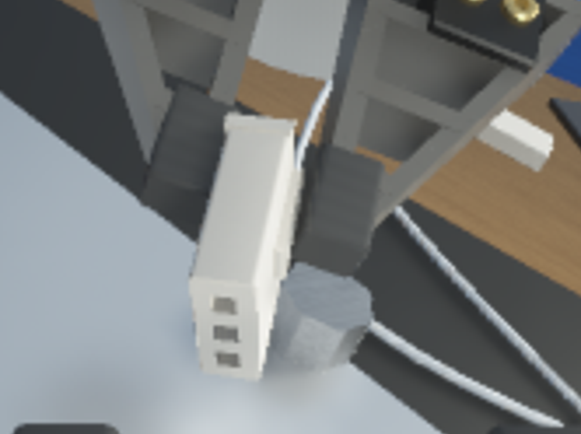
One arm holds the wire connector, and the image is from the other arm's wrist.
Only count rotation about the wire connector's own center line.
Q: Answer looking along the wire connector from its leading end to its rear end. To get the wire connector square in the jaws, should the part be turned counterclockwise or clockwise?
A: Clockwise
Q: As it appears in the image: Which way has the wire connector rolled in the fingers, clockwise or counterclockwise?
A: Counterclockwise
